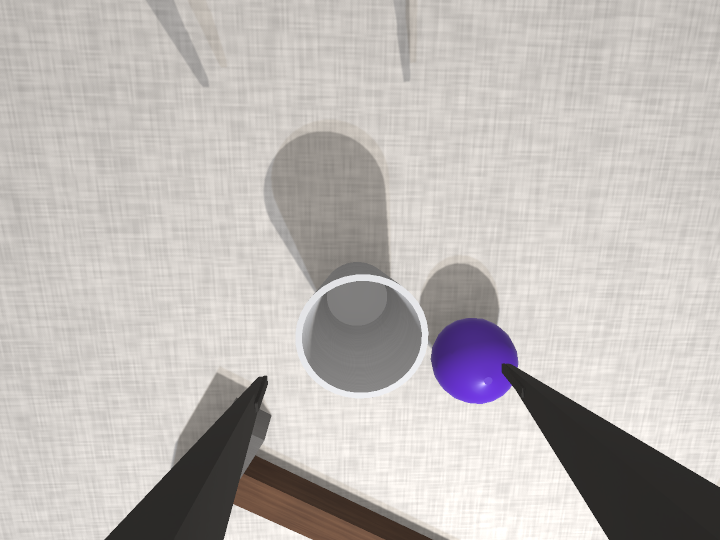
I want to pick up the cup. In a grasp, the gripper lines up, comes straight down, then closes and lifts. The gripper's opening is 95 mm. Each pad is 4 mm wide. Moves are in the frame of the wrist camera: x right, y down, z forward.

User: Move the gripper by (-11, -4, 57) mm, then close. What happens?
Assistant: It's held firmly, and lifts cleanly.

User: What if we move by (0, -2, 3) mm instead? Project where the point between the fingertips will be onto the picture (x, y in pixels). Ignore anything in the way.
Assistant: (385, 366)

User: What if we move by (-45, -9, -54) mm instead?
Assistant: (233, 390)
